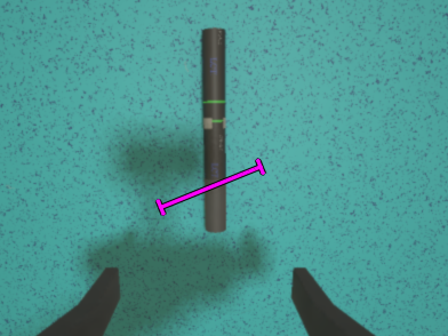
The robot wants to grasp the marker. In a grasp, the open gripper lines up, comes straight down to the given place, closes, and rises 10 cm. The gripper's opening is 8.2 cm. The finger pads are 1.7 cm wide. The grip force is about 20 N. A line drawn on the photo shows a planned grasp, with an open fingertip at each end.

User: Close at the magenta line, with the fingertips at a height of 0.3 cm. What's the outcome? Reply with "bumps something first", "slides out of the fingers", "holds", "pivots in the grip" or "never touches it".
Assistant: holds
